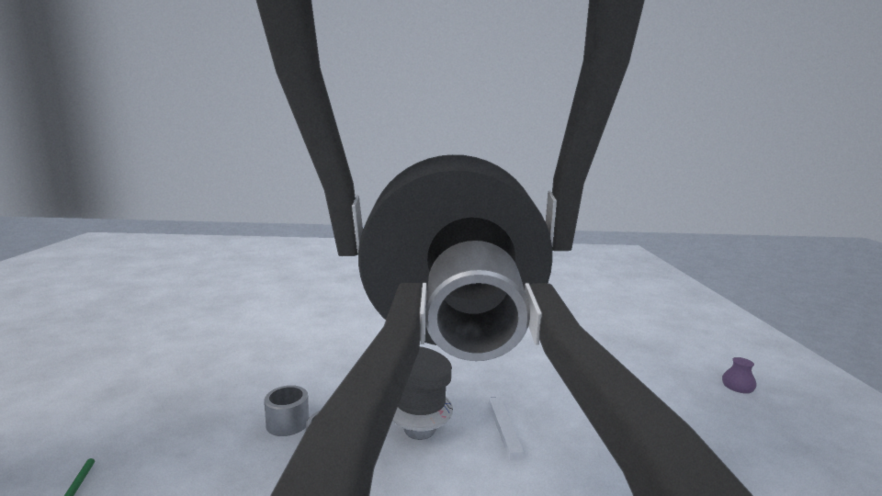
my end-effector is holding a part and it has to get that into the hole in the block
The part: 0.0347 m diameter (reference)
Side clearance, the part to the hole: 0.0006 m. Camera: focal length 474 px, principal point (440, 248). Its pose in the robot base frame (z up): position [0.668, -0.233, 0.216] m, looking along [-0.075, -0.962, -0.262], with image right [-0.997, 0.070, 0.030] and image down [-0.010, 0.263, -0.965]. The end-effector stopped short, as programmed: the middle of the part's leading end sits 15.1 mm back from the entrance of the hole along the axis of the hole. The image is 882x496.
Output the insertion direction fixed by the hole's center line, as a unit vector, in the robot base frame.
[-0.07, -0.99, 0.09]

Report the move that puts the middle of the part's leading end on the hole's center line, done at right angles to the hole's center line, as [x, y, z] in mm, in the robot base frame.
[0.3, 0.3, 3.5]

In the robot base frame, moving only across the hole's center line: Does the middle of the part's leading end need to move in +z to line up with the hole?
yes

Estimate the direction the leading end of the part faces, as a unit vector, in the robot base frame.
[-0.08, -0.99, 0.13]

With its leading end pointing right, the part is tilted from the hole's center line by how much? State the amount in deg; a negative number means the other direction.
+1

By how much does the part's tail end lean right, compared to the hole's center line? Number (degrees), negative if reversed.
-1

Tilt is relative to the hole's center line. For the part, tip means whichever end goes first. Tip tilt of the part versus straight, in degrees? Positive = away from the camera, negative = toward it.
-2°

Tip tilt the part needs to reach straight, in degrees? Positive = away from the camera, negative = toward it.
+2°

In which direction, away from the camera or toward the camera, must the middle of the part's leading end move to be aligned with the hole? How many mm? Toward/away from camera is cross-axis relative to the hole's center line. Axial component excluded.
toward, 3.5 mm

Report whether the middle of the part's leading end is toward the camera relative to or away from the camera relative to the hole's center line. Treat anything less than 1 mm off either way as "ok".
away

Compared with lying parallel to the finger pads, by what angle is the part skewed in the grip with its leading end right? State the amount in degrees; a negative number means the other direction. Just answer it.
+1
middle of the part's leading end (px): (473, 283)
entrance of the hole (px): (471, 259)
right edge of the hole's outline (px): (515, 252)
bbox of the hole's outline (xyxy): [427, 217, 515, 298]
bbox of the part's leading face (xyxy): [428, 241, 519, 322]
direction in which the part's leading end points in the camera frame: [0.02, -0.39, 0.92]
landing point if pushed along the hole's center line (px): (471, 267)
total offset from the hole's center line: 3.6 mm
